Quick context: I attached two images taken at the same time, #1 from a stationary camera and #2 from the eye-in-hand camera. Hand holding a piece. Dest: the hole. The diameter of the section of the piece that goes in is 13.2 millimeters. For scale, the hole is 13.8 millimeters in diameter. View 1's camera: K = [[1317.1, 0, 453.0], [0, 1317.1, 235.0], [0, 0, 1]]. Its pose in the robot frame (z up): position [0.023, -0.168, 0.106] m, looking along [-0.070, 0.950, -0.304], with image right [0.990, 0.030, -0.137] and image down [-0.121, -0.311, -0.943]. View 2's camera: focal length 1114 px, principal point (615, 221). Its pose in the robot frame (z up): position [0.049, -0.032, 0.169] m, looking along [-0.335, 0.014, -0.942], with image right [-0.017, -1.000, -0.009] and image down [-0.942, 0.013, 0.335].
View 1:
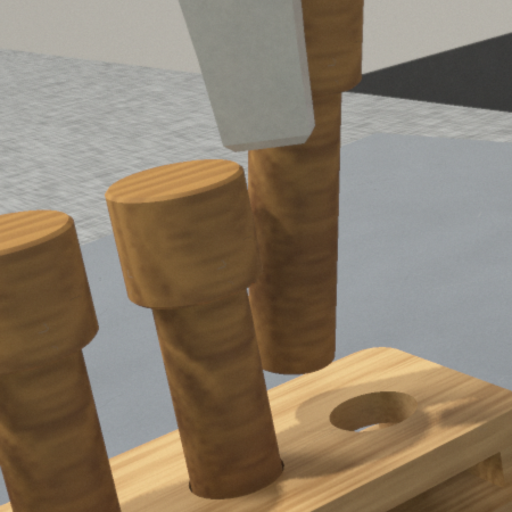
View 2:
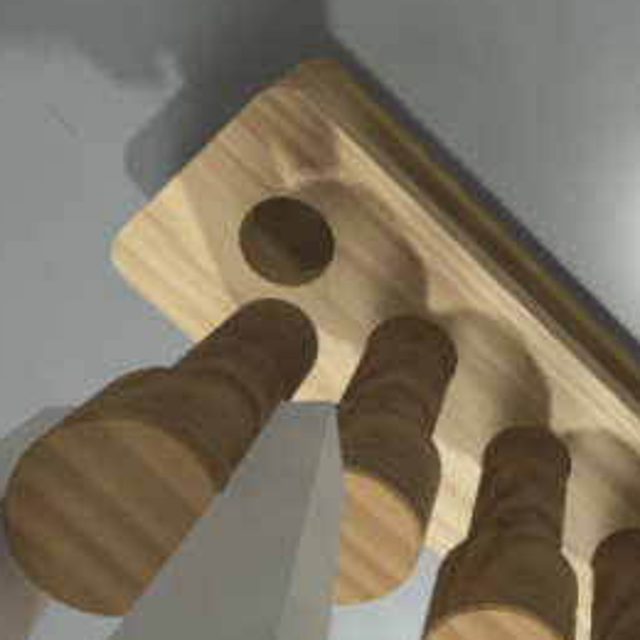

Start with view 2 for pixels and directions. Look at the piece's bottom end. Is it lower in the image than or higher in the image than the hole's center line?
lower

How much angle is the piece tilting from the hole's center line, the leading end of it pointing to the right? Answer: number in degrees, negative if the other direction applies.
-5

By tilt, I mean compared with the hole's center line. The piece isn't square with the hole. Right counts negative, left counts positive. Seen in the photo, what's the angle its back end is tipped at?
-5°

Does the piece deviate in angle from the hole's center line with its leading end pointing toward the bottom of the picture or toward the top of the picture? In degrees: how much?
down, 11°

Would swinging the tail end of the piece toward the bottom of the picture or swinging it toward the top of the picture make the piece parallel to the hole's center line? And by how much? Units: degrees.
down, 11°
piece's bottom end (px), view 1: (292, 353)
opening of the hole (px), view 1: (373, 410)
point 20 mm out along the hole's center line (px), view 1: (352, 290)
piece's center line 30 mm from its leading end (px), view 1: (294, 170)
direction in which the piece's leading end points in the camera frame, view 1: [-0.06, 0.92, 0.40]
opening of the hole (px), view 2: (286, 242)
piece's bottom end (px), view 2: (270, 344)
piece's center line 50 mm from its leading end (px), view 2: (149, 479)
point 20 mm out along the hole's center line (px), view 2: (241, 298)
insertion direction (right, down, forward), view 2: [0.01, -0.34, 0.94]
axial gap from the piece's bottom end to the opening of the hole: 0.011 m
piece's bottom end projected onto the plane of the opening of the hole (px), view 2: (292, 312)
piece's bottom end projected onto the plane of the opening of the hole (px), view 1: (304, 417)
